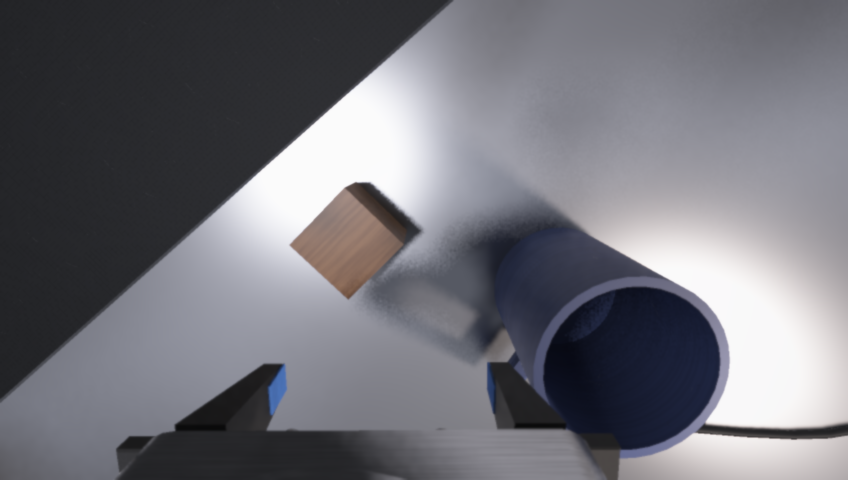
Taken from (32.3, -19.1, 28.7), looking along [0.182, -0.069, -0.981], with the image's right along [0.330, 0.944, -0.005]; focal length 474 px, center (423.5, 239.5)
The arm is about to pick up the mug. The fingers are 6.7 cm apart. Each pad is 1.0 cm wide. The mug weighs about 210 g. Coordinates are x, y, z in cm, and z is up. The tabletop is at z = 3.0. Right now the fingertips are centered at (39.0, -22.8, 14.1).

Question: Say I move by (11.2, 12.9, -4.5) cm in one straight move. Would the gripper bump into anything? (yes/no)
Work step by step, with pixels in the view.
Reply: Path of the gripper's tip: (386, 375) to (748, 458)
Height above the table: 11.1 cm to 6.6 cm
After 7.0 cm, a finger hits the mug at (672, 437).
Answer: yes
